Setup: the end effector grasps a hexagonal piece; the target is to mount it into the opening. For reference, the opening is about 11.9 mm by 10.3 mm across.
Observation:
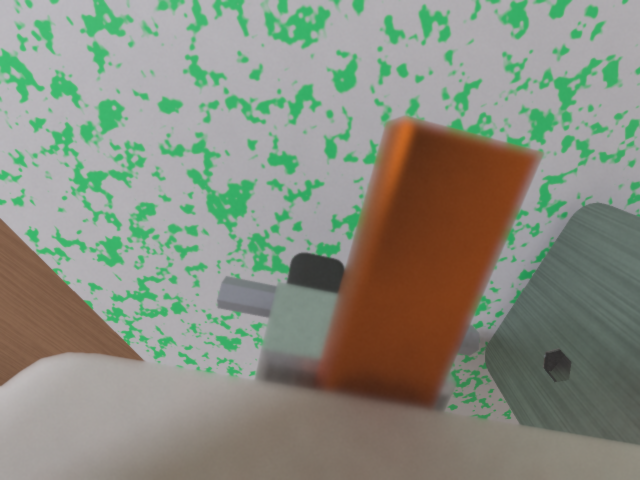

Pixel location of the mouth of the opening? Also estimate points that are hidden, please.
(556,365)
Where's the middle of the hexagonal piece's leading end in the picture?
(470,340)
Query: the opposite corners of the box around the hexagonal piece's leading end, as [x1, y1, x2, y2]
[462, 325, 479, 355]
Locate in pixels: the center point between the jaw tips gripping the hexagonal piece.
(310,298)
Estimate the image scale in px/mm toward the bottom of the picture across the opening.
2.9
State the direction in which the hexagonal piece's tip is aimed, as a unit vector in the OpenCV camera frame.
[0.97, 0.21, 0.09]
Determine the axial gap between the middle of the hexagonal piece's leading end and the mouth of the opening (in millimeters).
36
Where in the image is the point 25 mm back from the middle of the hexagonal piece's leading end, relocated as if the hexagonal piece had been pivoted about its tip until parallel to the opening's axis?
(402,326)
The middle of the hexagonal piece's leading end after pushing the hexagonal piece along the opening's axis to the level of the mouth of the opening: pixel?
(563,358)
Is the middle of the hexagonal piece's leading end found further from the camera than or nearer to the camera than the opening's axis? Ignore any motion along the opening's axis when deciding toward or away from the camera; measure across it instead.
Nearer
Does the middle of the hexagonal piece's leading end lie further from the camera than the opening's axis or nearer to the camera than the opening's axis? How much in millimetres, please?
3 mm nearer
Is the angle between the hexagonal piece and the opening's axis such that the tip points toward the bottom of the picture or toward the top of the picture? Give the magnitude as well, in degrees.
0.0 degrees
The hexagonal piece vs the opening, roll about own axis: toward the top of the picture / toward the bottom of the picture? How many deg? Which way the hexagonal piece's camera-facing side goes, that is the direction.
9.6 degrees up
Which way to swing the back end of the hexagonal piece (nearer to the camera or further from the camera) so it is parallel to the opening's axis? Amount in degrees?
0.0 degrees
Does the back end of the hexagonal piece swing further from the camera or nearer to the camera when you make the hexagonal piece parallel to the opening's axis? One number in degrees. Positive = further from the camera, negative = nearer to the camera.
0.0
